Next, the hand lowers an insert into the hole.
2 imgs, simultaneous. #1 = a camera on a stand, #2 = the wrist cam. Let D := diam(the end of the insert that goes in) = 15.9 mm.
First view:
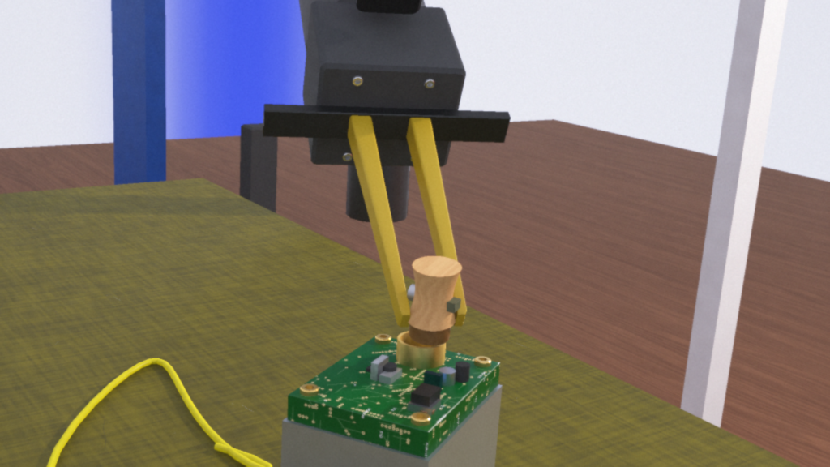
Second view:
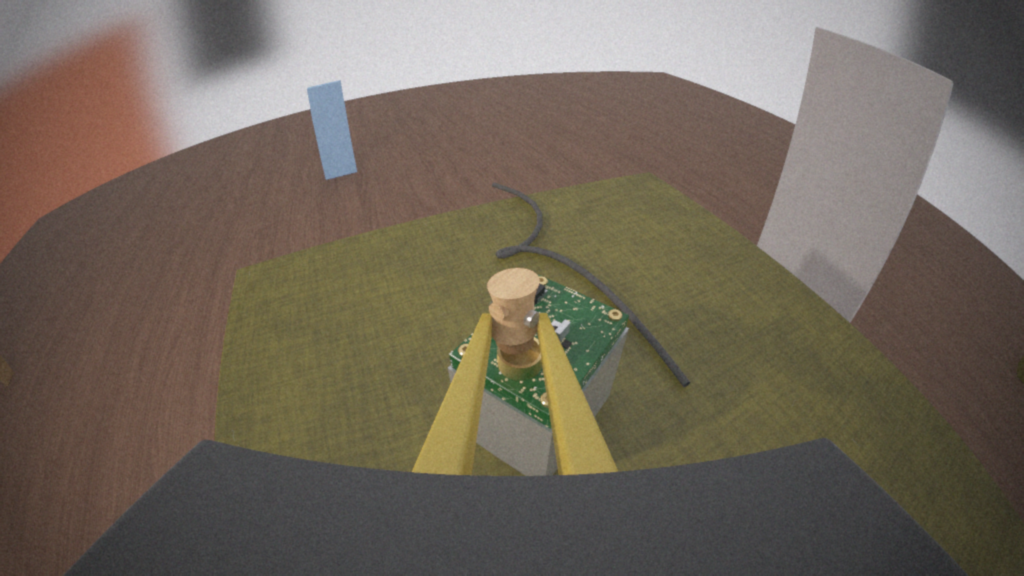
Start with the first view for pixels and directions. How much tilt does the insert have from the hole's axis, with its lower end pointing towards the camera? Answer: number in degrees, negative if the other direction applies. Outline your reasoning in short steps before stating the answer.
Lower end at (428, 336)
20 mm back along its center line: (434, 289)
If it were straight, that would be at (432, 287)
The difference has a component of 1.5 px closer to the camera
At about 0.82 px/mm, that's 1.5 / 0.82 = 1.8 mm
Its tail end leans asin(1.8 / 20) = 5° that way, so its lower end points farther from the camera
Answer: -5

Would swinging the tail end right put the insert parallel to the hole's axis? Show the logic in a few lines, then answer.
Lower end at (428, 336)
20 mm back along its center line: (434, 289)
If it were straight, that would be at (432, 287)
The difference has a component of 2.1 px right
At about 2.61 px/mm, that's 2.1 / 2.61 = 0.8 mm
Its tail end leans asin(0.8 / 20) = 2° that way, so its lower end points left
Answer: no

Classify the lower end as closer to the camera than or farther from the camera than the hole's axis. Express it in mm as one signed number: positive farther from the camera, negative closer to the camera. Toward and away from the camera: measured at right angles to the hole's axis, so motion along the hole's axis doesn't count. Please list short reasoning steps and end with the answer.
The first view: lower end at (428, 336), hole at (421, 339)
The second view: lower end at (515, 341), hole at (520, 350)
Let g be the gap along the axis, d the offset away from the first view's camera, and s the offset to the right in the first view
s ≈ 2.7 mm
In the first view it looks 1.1 mm out along the axis: 0.93 g + 0.36 d = 1.1
In the second view it looks 3.5 mm out along the axis: 0.65 g - 0.74 d + 0.17 s = 3.5
Solving: g = 2.1 mm, d = -2.3 mm
Answer: -2.3
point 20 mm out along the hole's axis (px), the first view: (425, 290)
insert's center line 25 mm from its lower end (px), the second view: (513, 293)
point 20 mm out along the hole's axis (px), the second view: (520, 315)
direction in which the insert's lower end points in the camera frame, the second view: [0.02, 0.83, 0.56]
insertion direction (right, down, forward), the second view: [0.01, 0.77, 0.64]
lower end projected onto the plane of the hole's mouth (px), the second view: (515, 345)
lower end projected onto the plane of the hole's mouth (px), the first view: (428, 341)
